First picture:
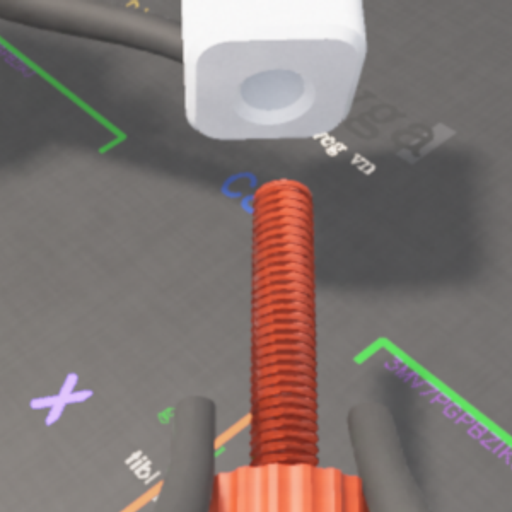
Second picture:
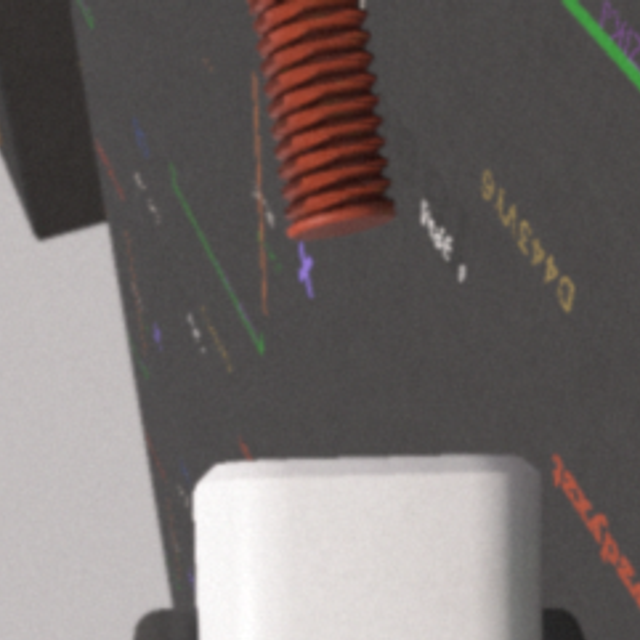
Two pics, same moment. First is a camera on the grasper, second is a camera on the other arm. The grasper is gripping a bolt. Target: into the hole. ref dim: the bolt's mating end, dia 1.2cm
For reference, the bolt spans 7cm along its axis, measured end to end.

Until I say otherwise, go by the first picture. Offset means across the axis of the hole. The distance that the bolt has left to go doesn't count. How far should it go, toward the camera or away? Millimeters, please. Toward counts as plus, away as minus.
-2.4 mm

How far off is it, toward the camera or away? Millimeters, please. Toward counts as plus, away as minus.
+2.4 mm

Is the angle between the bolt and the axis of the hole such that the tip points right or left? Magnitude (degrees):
Right, 3.0°

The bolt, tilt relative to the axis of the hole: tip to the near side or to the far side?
Far side

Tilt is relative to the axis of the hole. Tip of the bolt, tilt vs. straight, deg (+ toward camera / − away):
-9.1°

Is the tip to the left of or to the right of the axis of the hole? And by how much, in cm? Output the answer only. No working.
Right, 0.04 cm
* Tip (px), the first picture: (282, 199)
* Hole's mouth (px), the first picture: (273, 98)
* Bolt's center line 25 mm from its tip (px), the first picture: (283, 307)
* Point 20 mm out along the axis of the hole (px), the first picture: (279, 183)
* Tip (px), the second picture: (342, 228)
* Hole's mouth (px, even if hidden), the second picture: (370, 468)
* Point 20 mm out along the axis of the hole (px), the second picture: (367, 277)
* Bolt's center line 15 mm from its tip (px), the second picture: (319, 78)
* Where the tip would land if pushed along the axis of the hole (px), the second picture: (347, 469)
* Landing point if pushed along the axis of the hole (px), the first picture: (274, 90)

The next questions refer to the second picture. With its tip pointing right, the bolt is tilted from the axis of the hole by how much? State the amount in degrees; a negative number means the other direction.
7.9

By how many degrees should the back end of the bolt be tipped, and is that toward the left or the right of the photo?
7.9°, toward the right.
